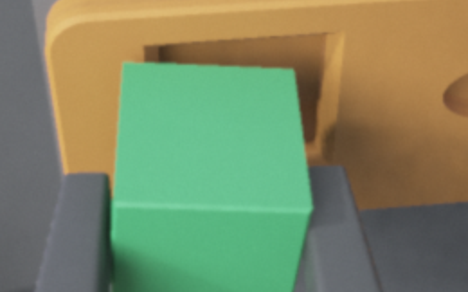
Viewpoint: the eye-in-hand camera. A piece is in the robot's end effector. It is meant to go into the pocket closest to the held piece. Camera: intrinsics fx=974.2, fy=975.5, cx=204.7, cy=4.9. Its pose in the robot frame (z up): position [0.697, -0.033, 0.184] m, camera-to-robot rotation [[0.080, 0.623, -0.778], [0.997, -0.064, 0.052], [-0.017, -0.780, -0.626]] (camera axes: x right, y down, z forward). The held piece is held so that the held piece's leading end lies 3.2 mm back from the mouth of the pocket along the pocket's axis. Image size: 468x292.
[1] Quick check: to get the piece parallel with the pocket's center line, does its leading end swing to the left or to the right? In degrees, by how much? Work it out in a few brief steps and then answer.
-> Leading end at [202, 124]
20 mm back along its center line: [204, 239]
If it were straight, that would be at [215, 239]
The difference has a component of 10.4 px to the left
At about 8.02 px/mm, that's 10.4 / 8.02 = 1.3 mm
Its tail end leans asin(1.3 / 20) = 4° that way, so its leading end points to the right
Final answer: left, 4 deg
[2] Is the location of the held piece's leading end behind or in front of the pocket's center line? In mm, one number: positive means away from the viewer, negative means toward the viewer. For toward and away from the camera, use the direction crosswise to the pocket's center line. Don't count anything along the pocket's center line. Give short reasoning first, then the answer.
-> Leading end at [202, 124], pocket at [243, 110]
Gap along the axis ≈ 3.2 mm
Pushed straight in, it lands at [200, 108]
Its miss has a component of 8.3 px toward the viewer
Scale that way ≈ 4.94 px/mm
Offset = 8.3 / 4.94 = 1.7 mm
Final answer: -1.7
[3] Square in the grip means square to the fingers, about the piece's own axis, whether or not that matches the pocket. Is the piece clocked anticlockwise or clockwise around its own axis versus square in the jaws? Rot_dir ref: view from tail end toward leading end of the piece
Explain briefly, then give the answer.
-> Across its leading end, its midline runs from [120, 121] to [282, 127]
Square in the fingers, that would run from [120, 126] to [283, 122]
So it's rolled about 5° clockwise
Final answer: clockwise
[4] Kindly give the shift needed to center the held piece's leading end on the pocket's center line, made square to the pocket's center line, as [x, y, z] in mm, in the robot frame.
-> [0.0, 6.3, -1.1]
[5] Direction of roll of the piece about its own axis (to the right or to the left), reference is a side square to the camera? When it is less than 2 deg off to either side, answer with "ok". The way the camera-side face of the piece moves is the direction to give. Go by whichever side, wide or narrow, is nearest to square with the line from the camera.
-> right
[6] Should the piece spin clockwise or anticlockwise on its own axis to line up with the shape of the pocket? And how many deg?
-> anticlockwise, 5 deg
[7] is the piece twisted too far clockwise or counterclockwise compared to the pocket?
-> clockwise
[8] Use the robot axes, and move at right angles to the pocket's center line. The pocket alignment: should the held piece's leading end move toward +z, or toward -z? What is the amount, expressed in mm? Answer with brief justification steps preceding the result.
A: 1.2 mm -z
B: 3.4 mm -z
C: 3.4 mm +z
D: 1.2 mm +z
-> Move to the right ≈ 6.1 mm, along [0.00, 1.00, 0.09]
Move away from the viewer ≈ 1.7 mm, along [0.00, 0.09, -1.00]
z: 6.1 × 0.09 + 1.7 × -1.0 = -1.2 mm
Final answer: A
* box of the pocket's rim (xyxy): [158, 43, 329, 171]
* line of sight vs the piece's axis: 45 deg
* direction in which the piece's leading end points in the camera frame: [-0.02, -0.62, 0.78]
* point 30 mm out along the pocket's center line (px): [272, 286]
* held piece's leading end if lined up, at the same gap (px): [246, 126]
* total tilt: 4 deg
